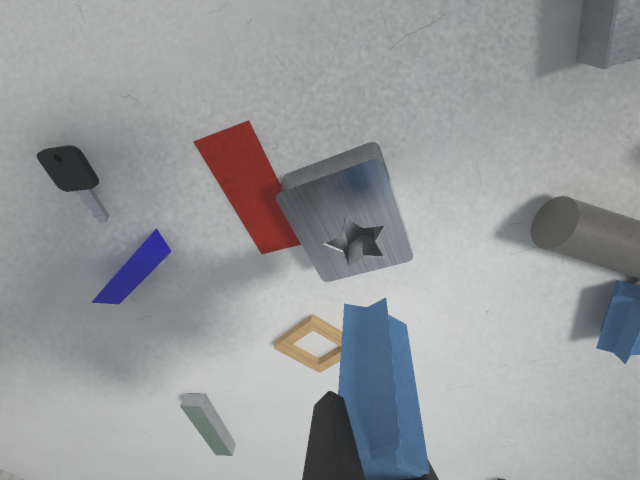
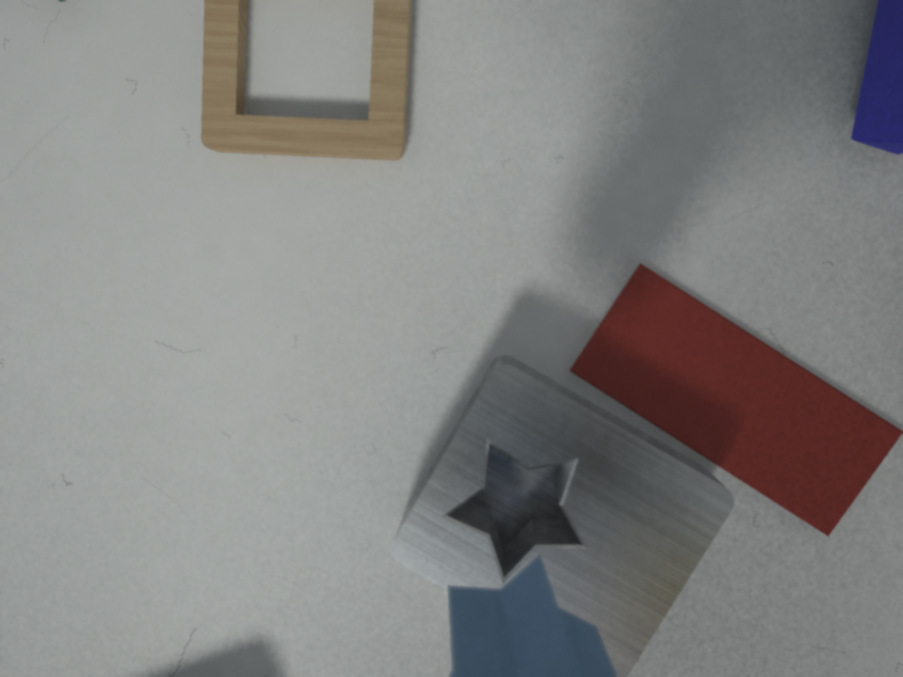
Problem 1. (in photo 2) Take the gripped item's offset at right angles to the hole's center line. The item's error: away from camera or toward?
Away from the camera.

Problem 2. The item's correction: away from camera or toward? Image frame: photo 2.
Toward the camera.

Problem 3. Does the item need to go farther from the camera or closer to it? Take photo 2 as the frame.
Closer to the camera, by 3.5 mm.

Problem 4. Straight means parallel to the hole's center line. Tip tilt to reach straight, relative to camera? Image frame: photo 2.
3.3° away from the camera.

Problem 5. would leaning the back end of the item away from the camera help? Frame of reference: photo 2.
no

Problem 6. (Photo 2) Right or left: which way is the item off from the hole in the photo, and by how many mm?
Left, 2.5 mm

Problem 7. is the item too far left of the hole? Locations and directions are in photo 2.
yes

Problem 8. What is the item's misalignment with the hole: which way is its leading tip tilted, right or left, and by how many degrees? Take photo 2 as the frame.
Left, 4.4 degrees

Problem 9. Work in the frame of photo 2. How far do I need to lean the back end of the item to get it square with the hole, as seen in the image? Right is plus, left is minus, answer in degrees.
-4.4°
